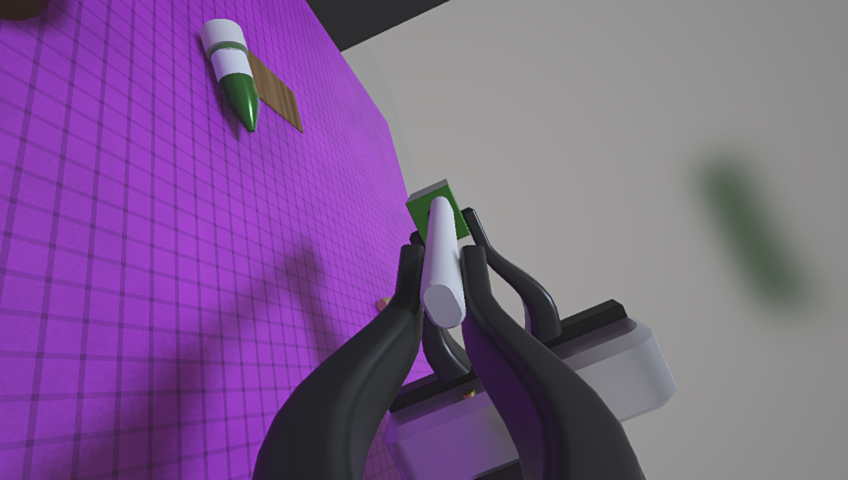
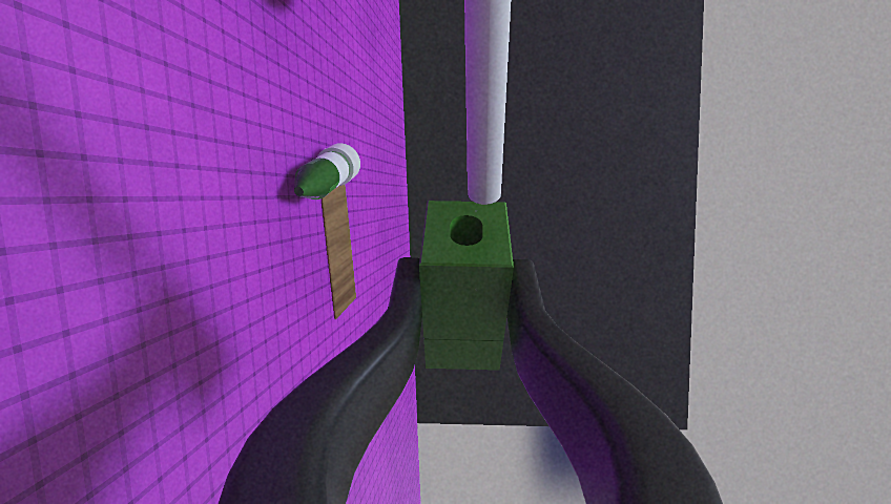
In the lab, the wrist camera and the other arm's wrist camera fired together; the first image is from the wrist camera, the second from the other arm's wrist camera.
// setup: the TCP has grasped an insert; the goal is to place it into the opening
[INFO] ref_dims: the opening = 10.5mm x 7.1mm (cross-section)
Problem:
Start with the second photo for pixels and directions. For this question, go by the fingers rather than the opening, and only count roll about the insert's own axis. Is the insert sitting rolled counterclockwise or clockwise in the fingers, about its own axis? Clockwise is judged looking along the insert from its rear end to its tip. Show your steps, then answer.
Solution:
Across its tip, its midline runs from (471, 192) to (496, 191)
Square in the fingers, that would run from (472, 188) to (495, 194)
So it's rolled about 27° counterclockwise
Answer: counterclockwise
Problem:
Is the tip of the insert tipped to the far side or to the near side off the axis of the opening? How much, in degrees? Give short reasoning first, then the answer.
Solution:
If it were straight, the insert would be seen about 56° from end-on
It's seen about 53° from end-on
Its rear end leans 56 - 53 = 3° to the near side, so its tip points to the far side
Answer: far side, 3°
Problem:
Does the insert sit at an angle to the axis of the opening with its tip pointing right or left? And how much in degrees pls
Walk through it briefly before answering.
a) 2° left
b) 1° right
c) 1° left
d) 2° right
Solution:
Tip at (483, 191)
30 mm back along its center line: (486, 44)
If it were straight, that would be at (493, 40)
The difference has a component of 7.0 px left
At about 6.06 px/mm, that's 7.0 / 6.06 = 1.2 mm
Its rear end leans asin(1.2 / 30) = 2° that way, so its tip points right
Answer: d
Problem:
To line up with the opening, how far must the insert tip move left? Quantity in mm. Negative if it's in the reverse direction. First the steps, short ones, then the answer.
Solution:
Tip at (483, 191), opening at (466, 229)
Gap along the axis ≈ 7.2 mm
Pushed straight in, it lands at (482, 218)
Its miss has a component of 15.2 px right
Scale that way ≈ 4.54 px/mm
Offset = 15.2 / 4.54 = 3.3 mm
Answer: 3.3
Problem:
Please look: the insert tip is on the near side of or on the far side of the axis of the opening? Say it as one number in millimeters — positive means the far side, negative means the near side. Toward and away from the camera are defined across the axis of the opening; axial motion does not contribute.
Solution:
4.3
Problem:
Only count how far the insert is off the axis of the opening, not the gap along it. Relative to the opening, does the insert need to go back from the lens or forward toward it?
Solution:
Forward toward the lens, 4.3 mm.
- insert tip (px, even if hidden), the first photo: (442, 208)
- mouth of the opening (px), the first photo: (438, 219)
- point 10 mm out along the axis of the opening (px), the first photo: (438, 223)
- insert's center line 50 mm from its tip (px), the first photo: (442, 248)
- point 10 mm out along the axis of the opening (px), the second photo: (467, 191)
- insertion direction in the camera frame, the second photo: [-0.01, 0.75, 0.66]
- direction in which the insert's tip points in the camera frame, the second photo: [0.04, 0.71, 0.70]
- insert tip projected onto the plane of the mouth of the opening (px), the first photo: (441, 206)
